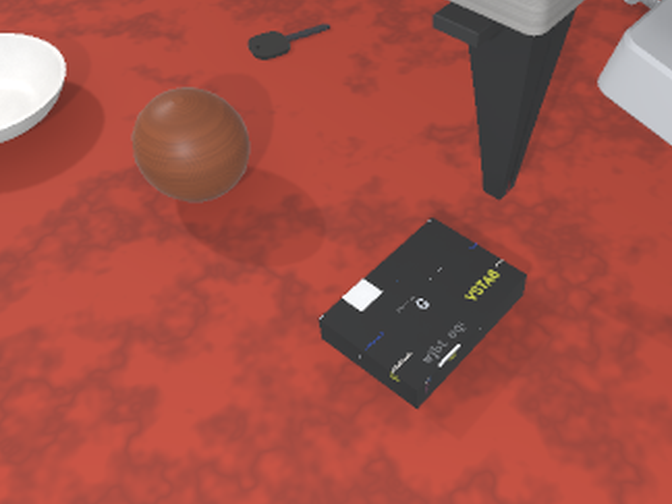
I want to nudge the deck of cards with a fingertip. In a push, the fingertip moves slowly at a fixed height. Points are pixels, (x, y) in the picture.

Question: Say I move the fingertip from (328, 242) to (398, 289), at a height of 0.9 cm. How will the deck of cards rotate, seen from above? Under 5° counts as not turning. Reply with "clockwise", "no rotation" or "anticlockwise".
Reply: no rotation
